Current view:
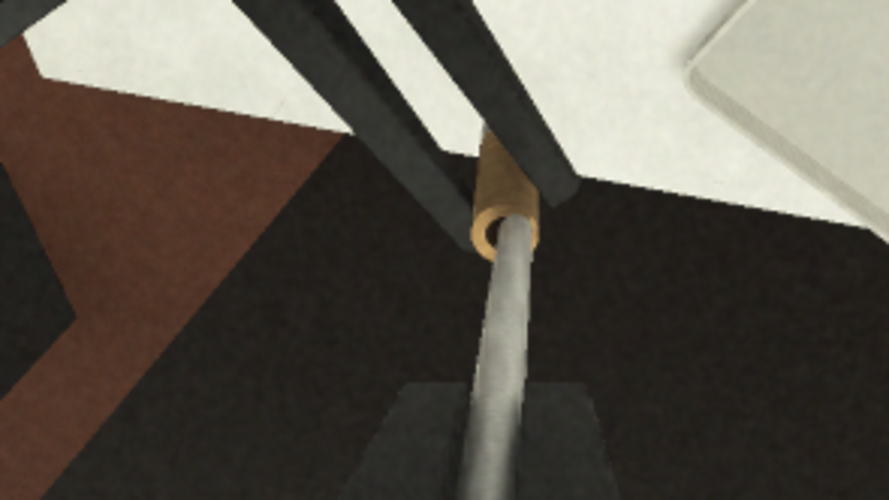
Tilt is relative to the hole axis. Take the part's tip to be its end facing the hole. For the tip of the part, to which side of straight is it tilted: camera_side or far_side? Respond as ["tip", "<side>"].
["tip", "far_side"]
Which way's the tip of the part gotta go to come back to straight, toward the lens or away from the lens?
Toward
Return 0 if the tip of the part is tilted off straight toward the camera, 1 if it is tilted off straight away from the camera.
1
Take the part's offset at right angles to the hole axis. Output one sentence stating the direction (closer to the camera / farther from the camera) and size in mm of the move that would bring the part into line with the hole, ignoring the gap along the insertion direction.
Move it 1 mm farther from the camera.
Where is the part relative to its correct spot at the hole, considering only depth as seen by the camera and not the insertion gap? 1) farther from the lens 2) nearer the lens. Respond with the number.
2
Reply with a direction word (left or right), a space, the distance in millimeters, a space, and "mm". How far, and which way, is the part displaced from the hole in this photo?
right 2 mm
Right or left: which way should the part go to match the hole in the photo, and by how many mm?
Left, 2 mm
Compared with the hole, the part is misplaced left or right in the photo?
Right
